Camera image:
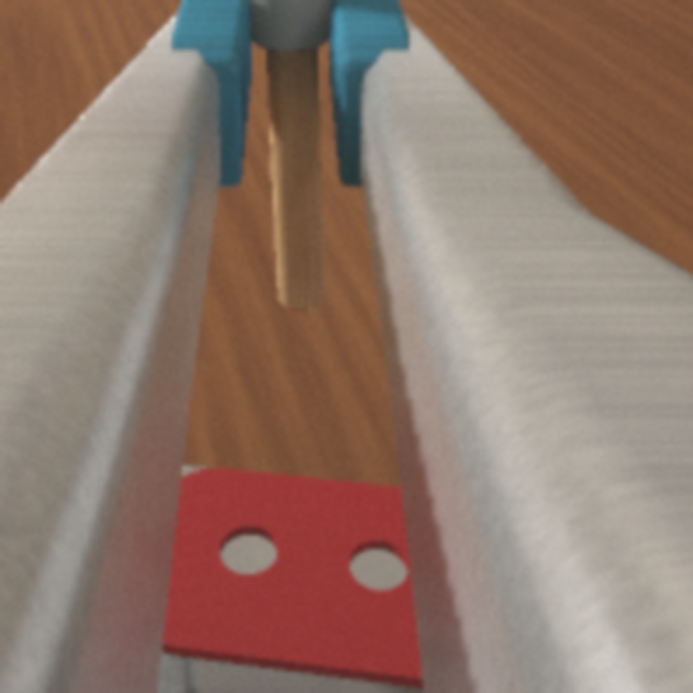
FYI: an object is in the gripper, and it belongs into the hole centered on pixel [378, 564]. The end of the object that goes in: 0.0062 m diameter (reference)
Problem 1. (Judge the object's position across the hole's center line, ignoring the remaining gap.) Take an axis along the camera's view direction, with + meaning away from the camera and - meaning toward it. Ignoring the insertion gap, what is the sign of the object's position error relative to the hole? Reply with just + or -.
+
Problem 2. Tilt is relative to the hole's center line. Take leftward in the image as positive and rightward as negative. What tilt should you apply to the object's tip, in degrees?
2.2°
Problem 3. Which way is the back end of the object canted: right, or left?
It's canted left.
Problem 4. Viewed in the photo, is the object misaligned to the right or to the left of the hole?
Left
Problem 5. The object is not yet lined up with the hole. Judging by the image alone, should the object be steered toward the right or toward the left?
Toward the right
